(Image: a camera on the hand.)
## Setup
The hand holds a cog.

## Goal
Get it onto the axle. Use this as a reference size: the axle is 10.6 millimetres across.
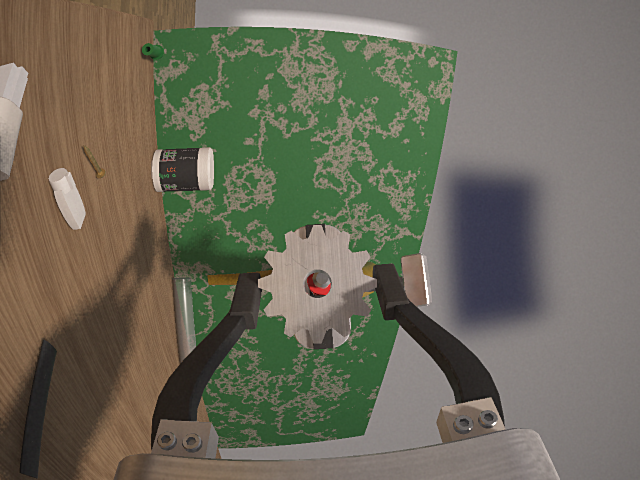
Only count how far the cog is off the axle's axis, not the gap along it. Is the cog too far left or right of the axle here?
left

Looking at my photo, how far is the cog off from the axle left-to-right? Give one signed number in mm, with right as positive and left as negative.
-2.4 mm

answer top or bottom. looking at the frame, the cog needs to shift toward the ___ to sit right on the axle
top

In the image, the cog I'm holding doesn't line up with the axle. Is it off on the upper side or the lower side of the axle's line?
lower
